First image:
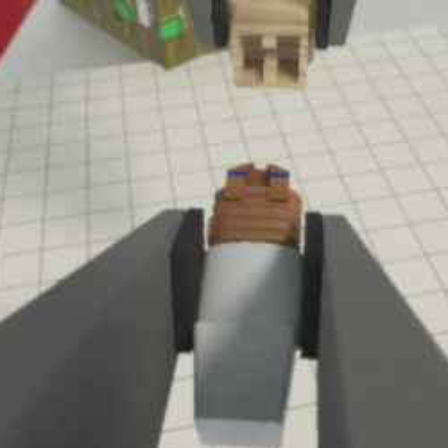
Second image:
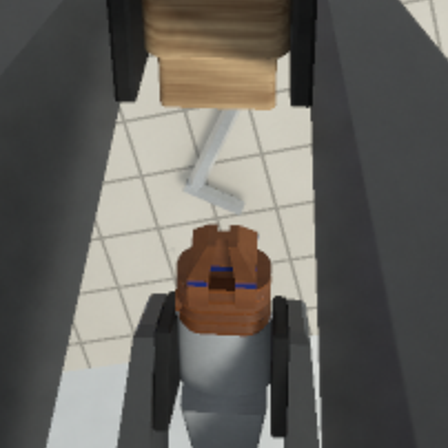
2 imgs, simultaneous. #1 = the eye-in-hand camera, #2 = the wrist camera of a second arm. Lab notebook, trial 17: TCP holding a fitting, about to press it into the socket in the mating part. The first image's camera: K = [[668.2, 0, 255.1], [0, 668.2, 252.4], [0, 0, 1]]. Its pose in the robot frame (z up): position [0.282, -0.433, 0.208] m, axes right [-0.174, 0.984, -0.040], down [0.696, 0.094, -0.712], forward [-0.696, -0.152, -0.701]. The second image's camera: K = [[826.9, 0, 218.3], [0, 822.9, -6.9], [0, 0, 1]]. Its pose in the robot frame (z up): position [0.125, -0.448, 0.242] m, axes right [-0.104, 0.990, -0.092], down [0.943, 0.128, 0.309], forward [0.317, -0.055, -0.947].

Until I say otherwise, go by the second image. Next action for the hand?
It's lined up and straight, so slide it straight in.
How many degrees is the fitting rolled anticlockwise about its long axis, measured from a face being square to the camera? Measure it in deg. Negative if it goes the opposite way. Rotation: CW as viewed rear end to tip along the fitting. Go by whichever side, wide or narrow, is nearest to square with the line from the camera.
4
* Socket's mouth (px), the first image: (269, 60)
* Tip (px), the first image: (260, 172)
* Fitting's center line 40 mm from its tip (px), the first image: (241, 402)
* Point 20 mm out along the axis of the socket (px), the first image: (263, 136)
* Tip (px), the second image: (223, 235)
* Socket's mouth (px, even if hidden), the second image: (220, 75)
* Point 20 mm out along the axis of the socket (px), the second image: (222, 194)
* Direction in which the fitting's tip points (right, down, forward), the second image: [-0.01, -0.88, -0.48]
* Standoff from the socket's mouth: 27.9 mm
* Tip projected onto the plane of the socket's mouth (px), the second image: (221, 75)
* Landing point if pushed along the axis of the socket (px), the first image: (269, 60)
